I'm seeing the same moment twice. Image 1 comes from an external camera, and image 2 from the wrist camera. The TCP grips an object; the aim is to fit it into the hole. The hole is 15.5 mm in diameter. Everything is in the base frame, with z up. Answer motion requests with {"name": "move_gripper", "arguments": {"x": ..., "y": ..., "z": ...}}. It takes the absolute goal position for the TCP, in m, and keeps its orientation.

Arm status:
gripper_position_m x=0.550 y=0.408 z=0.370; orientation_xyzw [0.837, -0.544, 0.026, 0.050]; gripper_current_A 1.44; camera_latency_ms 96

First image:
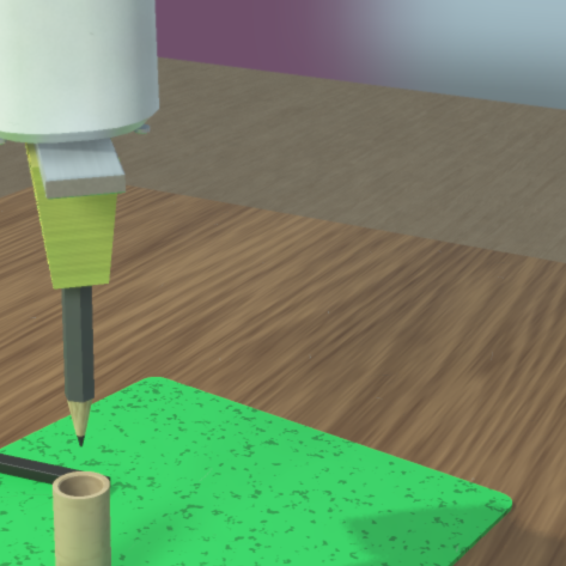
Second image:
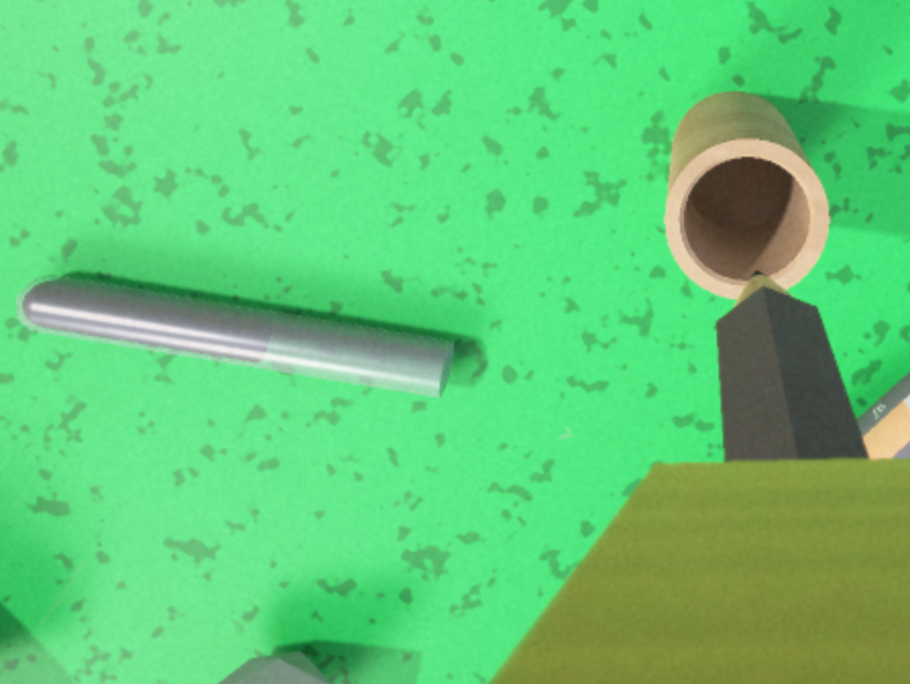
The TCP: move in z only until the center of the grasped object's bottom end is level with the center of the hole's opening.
{"name": "move_gripper", "arguments": {"x": 0.550, "y": 0.408, "z": 0.354}}
